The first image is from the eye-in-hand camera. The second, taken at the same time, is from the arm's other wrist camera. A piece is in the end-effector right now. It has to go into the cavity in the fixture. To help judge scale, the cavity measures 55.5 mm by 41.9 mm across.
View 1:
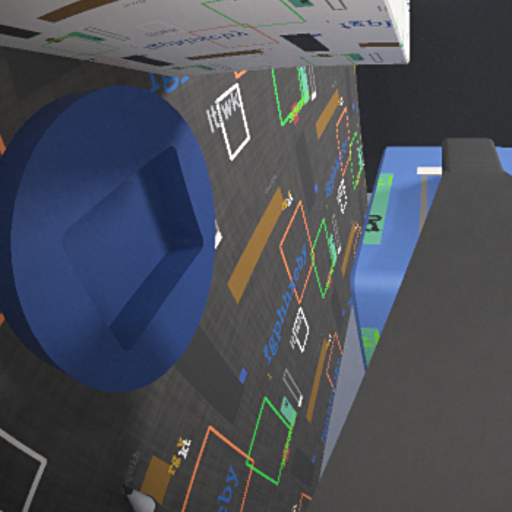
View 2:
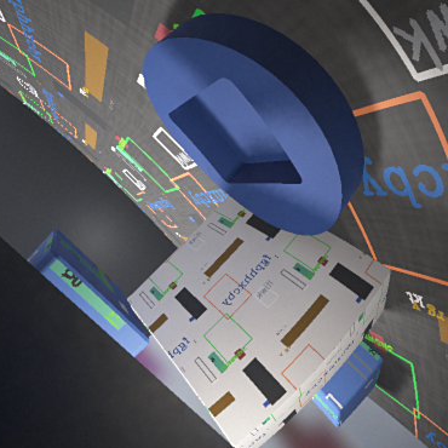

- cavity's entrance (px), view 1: (146, 243)
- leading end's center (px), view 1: (376, 265)
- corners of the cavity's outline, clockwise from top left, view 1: (58, 237), (174, 142), (205, 244), (128, 355)
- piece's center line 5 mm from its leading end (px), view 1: (397, 266)
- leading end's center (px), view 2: (96, 274)
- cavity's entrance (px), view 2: (227, 141)
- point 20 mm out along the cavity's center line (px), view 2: (194, 174)
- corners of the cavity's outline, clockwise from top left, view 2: (166, 114), (225, 75), (305, 184), (226, 183)
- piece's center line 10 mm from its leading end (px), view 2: (77, 294)
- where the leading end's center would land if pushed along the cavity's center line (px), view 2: (227, 141)
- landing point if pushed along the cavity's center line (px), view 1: (146, 242)
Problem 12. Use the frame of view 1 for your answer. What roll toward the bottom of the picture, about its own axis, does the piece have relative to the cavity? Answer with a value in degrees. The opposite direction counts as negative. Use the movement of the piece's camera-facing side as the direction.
0
